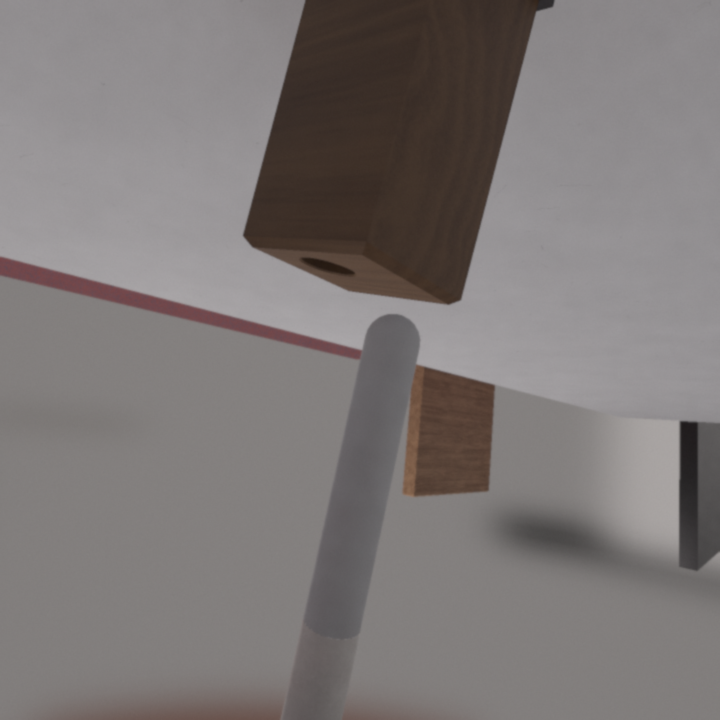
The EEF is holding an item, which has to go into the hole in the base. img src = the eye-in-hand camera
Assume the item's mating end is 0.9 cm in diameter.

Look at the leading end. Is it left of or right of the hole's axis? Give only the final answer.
right
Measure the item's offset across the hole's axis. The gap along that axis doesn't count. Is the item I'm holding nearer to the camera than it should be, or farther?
It's nearer than it should be.
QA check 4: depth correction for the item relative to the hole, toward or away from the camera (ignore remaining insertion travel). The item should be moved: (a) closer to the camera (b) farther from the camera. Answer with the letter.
b
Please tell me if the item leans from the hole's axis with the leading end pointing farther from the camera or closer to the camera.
farther
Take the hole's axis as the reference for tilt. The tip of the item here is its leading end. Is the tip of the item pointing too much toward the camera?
No
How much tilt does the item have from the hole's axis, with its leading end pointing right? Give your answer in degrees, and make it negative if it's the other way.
-2
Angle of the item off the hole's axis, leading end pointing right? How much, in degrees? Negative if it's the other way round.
-2
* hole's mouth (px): (328, 267)
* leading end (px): (398, 315)
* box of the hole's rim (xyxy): [300, 257, 355, 276]
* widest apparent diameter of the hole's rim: 56 px
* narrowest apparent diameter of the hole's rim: 10 px
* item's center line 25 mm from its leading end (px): (365, 468)
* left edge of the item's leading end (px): (392, 314)
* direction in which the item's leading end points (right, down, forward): [0.21, -0.97, 0.07]
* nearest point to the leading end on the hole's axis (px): (318, 303)
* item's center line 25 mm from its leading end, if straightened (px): (358, 465)
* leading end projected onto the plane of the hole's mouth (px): (409, 271)
